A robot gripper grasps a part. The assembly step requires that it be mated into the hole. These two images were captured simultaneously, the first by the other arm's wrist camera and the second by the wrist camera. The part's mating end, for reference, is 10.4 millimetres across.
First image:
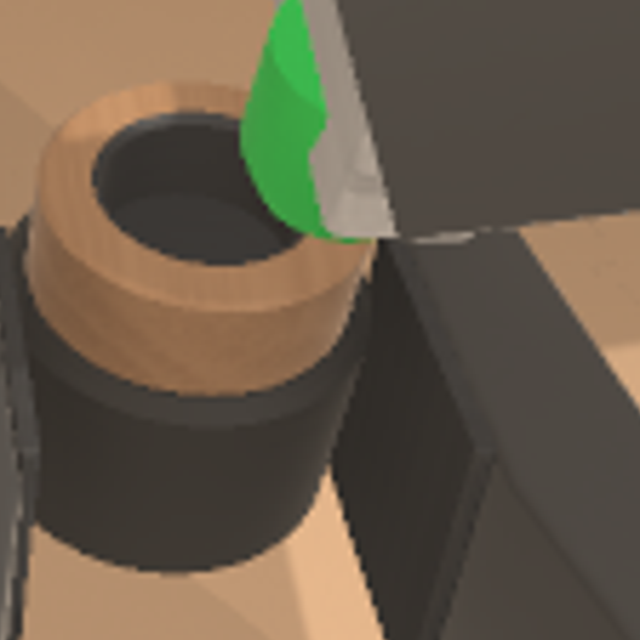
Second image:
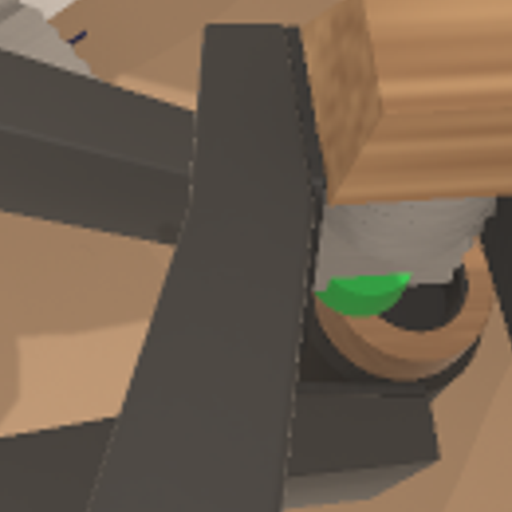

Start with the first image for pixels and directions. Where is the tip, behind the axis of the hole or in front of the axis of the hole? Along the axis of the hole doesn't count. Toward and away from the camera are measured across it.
In front
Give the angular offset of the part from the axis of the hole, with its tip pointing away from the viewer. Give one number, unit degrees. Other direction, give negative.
5.0
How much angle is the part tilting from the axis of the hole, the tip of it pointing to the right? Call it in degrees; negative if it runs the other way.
-3.2
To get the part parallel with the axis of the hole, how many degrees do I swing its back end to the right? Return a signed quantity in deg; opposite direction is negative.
-3.2
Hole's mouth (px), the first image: (206, 185)
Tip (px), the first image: (333, 182)
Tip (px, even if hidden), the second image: (352, 276)
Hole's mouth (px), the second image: (411, 276)
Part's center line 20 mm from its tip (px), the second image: (385, 201)
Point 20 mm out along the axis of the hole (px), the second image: (468, 202)
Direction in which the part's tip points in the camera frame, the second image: [-0.02, 0.50, 0.87]
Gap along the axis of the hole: 9.5 mm
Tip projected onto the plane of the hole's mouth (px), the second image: (331, 308)
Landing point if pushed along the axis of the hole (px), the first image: (297, 310)
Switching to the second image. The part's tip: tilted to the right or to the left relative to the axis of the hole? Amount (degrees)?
5.7° right
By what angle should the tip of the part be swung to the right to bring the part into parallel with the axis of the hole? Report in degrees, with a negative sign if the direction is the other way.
-5.7
